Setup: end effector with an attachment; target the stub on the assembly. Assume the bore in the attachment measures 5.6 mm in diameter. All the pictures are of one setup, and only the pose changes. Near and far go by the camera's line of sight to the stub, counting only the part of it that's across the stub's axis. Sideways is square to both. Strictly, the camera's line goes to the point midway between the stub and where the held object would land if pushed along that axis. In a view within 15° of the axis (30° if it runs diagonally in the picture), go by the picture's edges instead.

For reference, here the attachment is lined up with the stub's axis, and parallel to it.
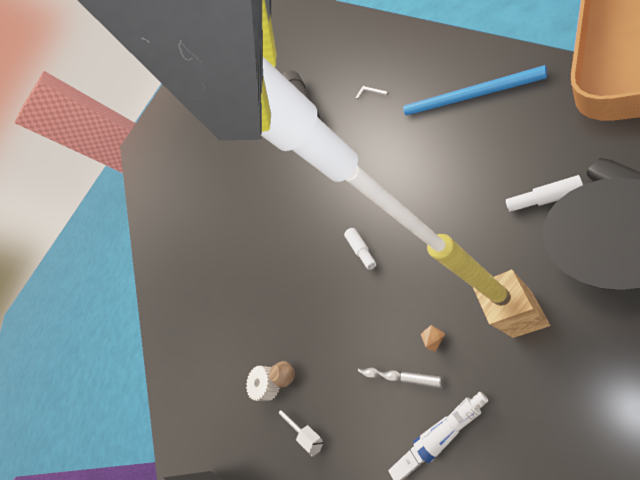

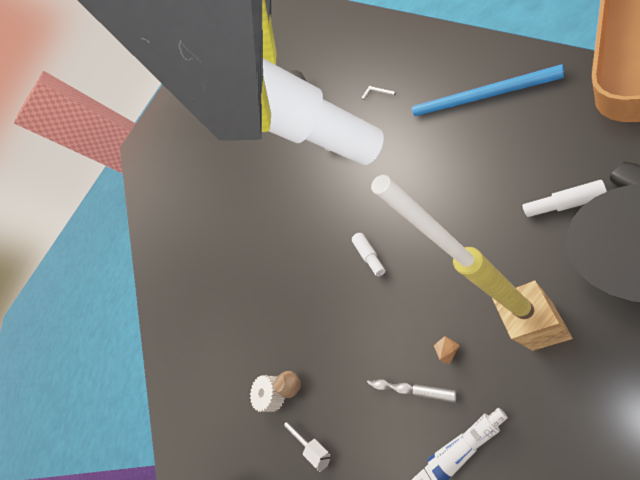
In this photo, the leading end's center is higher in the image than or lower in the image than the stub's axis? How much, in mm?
Higher, 5 mm
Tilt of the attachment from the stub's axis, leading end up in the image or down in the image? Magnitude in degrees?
Up, 15 degrees
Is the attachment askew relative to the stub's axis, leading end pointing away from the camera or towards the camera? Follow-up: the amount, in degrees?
Towards, 9 degrees
